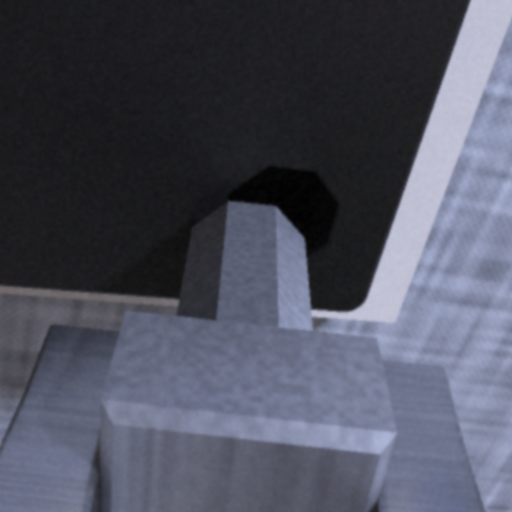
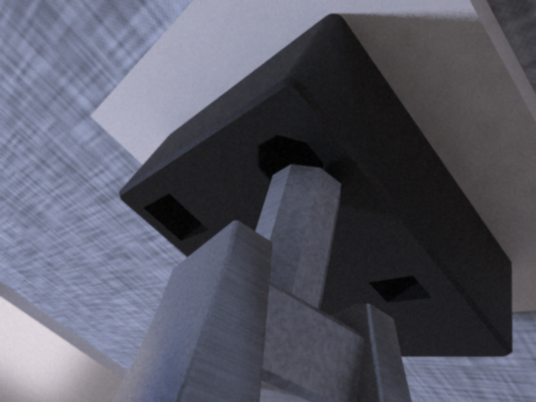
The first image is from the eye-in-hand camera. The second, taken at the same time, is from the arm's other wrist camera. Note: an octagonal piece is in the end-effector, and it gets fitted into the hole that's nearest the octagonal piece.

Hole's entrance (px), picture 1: [279, 220]
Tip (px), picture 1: [245, 252]
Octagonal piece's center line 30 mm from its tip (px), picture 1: [236, 459]
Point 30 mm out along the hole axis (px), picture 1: [351, 410]
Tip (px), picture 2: [306, 188]
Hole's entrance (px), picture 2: [289, 166]
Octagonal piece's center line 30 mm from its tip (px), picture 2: [266, 350]
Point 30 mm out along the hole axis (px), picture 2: [219, 297]
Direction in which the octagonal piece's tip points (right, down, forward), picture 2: [0.25, -0.79, 0.56]
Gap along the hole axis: 3.4 mm
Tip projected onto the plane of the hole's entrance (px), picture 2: [312, 176]
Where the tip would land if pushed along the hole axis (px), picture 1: [241, 236]
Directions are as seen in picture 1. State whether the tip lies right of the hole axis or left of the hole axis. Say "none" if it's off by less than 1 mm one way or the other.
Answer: Left
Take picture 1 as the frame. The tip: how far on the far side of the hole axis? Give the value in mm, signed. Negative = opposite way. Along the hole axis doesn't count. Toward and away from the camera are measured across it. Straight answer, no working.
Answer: 0.5
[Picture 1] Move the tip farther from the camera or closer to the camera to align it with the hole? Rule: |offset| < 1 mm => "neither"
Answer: neither
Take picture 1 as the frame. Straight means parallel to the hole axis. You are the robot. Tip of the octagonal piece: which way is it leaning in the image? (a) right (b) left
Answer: a
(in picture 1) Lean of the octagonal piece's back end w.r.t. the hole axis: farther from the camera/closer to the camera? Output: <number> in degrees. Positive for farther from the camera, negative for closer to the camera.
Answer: -4
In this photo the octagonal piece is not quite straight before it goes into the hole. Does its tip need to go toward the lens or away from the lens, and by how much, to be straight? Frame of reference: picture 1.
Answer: Toward the lens, 4°
